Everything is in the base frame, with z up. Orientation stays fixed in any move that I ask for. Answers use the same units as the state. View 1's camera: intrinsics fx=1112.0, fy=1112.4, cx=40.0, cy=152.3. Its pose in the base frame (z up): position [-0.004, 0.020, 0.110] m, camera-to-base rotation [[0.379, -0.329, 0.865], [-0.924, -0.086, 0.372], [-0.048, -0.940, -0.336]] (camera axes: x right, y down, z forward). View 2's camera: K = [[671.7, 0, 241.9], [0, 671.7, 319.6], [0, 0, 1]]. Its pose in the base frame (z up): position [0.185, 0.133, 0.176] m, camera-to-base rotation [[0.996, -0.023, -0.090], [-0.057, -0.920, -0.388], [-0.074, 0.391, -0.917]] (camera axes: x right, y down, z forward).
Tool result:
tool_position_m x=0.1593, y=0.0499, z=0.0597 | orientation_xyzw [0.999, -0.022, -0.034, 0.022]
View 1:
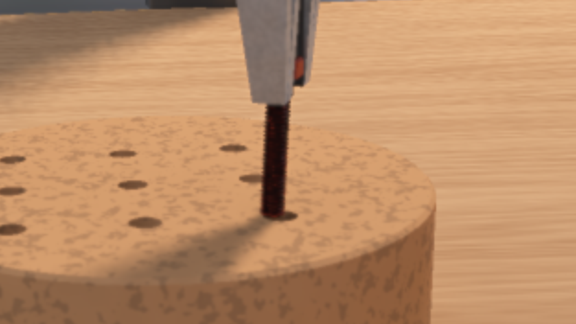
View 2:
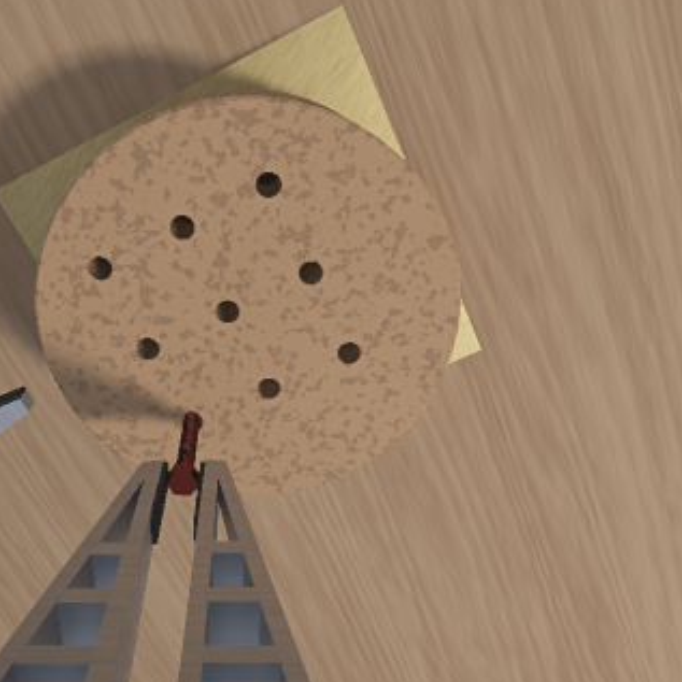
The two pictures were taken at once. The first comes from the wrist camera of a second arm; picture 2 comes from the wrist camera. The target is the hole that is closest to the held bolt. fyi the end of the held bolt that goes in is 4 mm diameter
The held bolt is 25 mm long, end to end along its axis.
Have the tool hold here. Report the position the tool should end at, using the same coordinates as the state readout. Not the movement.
x=0.1593, y=0.0499, z=0.0597
